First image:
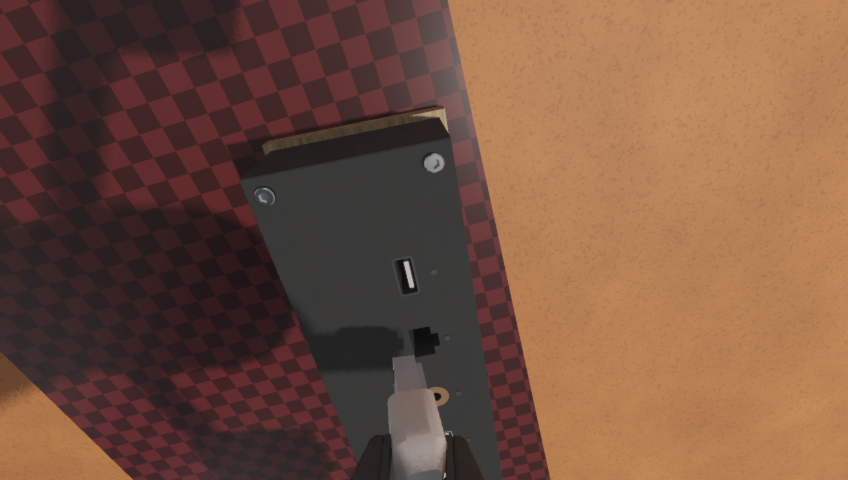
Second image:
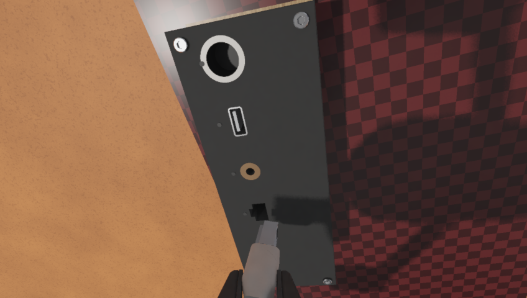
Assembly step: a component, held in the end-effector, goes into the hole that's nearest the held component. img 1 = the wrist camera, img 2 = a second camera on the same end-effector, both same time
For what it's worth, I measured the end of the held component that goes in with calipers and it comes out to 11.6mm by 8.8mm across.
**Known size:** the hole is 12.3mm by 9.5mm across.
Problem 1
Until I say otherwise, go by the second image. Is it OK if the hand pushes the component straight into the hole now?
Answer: No. Tilt the component's rear end 7° right, pivoting on its tip. Turn it 11° counterclockwise, as seen from its rear end. Shift the component 7 mm left and 1 mm to the far side. Then push it straight in.
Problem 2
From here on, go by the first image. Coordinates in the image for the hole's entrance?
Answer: [422, 342]
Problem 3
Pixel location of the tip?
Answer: [403, 370]
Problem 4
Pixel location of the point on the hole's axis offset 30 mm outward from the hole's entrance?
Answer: [429, 417]
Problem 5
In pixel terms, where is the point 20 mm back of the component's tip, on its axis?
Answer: [413, 424]
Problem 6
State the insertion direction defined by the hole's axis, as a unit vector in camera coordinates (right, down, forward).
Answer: [-0.07, -0.45, 0.89]
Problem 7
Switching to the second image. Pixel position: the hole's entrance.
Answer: [260, 212]
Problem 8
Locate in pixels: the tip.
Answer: [271, 229]
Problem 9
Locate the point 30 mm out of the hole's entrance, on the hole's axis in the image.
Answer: [254, 260]
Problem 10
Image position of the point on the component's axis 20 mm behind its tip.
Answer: [263, 264]
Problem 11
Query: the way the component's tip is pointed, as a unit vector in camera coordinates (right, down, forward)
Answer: [0.20, -0.48, 0.85]
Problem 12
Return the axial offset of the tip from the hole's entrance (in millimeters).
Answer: 12 mm
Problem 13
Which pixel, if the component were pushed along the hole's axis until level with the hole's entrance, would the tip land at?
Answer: [272, 212]
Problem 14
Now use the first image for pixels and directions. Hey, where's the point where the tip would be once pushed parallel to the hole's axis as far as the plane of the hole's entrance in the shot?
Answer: [402, 343]
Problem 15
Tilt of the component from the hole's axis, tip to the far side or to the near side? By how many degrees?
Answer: Far side, 1°
